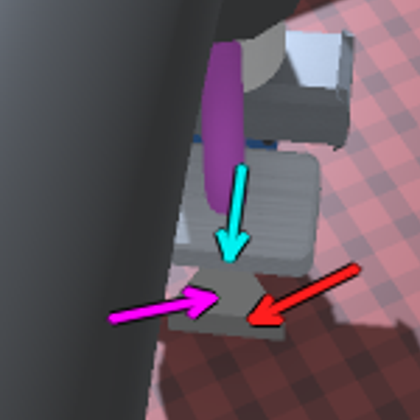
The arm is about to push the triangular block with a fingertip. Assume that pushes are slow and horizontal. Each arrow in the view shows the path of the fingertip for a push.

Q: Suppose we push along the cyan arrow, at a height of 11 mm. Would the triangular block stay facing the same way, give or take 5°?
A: Yes
